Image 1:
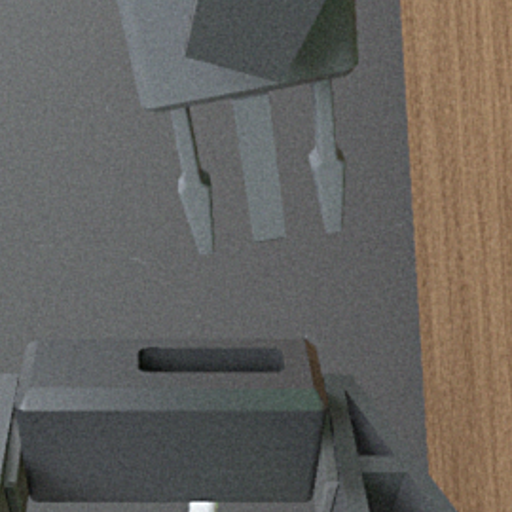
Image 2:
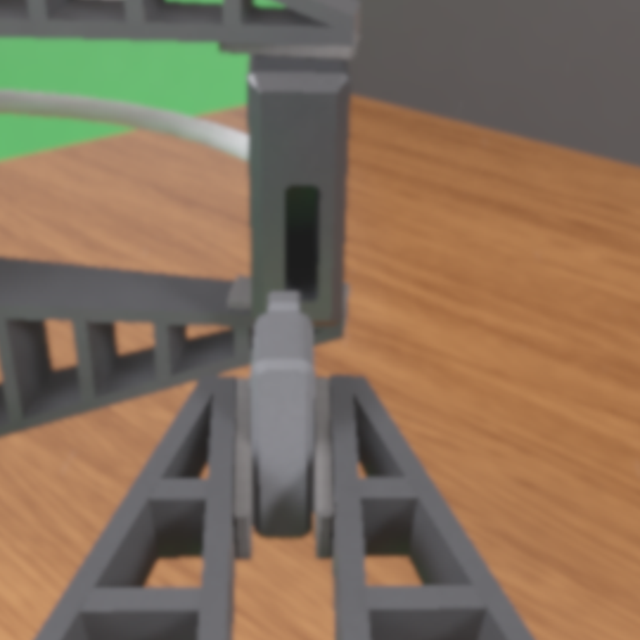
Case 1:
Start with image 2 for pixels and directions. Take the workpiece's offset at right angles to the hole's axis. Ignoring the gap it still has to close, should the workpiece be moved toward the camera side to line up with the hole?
Yes

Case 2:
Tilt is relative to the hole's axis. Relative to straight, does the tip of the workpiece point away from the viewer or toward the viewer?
away

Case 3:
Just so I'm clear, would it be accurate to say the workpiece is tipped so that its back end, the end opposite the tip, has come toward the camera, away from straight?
Yes

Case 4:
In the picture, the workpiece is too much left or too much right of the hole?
Too much left

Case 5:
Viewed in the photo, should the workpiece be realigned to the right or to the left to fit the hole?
Right
